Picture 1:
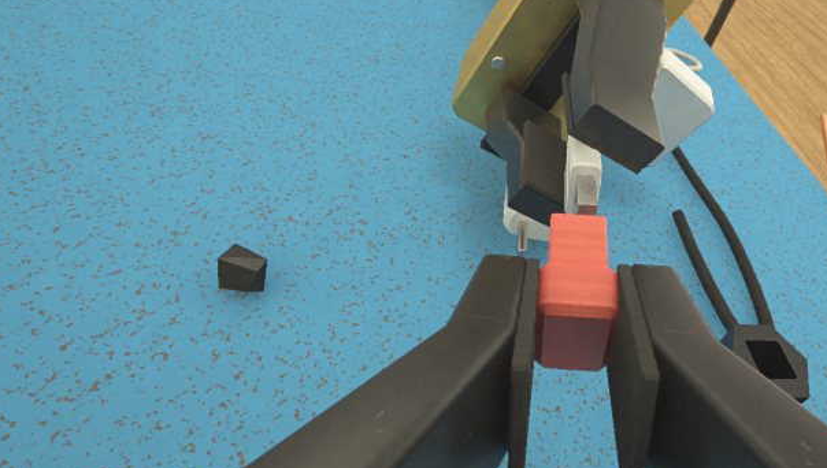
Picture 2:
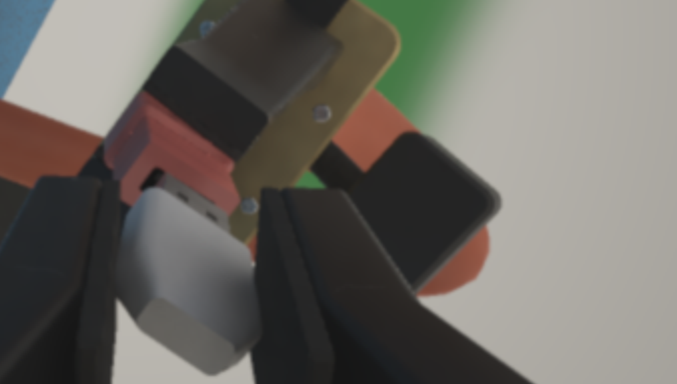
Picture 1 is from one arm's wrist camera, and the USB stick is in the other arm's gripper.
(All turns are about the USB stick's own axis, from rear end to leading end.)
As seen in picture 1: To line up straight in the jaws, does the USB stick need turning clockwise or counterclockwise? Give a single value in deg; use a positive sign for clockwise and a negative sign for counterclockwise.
+32.0
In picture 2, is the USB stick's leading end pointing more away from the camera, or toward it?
Away
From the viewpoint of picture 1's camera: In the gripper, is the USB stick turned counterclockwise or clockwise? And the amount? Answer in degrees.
Counterclockwise, 32.0 deg
